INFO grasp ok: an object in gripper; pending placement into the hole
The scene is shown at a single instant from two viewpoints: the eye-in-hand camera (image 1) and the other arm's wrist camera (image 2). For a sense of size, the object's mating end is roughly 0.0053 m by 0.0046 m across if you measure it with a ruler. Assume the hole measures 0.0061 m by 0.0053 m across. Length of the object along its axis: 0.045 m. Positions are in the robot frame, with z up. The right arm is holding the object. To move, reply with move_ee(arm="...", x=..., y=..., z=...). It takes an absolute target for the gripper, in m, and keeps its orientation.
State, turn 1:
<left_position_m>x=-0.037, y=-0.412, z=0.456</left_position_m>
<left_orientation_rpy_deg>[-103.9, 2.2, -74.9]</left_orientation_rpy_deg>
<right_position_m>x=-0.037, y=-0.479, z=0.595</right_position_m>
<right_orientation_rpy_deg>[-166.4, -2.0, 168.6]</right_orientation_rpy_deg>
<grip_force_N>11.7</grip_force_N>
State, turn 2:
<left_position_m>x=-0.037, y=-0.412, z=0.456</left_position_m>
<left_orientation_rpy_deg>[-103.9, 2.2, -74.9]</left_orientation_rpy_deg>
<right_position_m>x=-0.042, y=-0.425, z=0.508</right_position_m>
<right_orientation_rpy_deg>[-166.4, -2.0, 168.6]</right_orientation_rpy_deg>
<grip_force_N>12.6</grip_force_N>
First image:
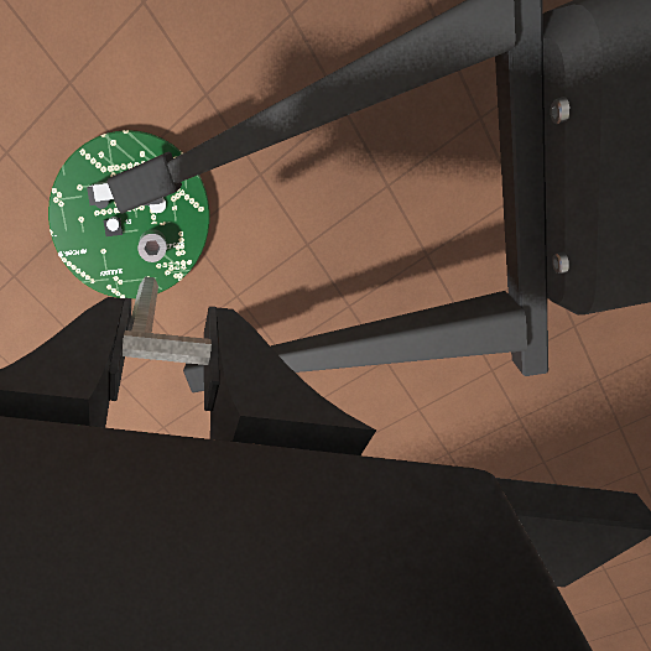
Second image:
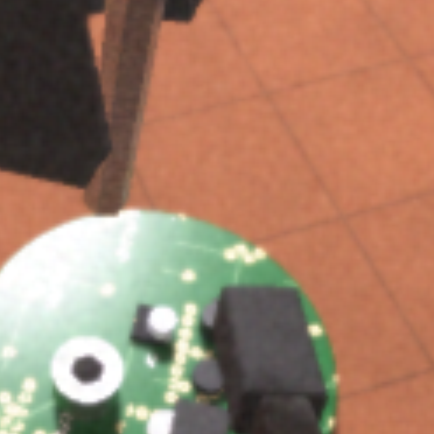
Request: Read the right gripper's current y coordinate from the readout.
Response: -0.425
